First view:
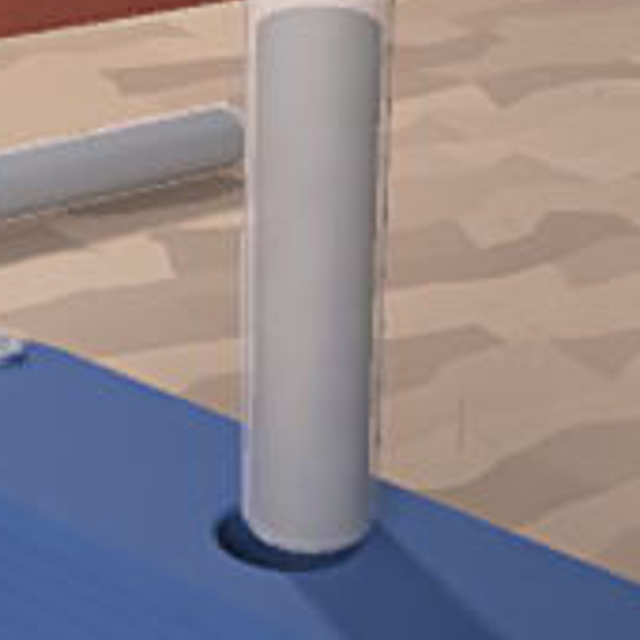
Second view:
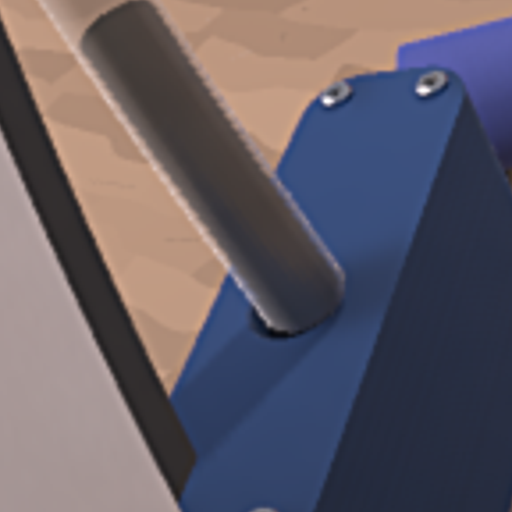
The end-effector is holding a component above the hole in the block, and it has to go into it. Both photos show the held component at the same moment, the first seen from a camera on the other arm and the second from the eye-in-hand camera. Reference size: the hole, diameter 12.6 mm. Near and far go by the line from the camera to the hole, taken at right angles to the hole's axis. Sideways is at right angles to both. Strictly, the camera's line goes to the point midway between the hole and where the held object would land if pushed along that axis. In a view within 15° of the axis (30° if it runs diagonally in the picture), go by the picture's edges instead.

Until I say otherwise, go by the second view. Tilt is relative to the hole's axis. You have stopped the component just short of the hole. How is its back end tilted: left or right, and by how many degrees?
Left, 4°
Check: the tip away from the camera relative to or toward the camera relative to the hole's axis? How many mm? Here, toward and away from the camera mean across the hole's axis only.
2.1 mm toward
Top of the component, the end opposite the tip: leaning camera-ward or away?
Away
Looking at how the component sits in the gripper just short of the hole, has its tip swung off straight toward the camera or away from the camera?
Its tip has swung 3° toward the camera.
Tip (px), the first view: (309, 518)
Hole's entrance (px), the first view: (286, 533)
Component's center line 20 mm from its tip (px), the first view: (313, 325)
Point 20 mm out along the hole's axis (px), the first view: (299, 331)
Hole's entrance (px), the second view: (292, 302)
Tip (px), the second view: (307, 301)
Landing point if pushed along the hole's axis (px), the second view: (309, 304)
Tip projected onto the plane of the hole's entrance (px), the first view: (308, 524)
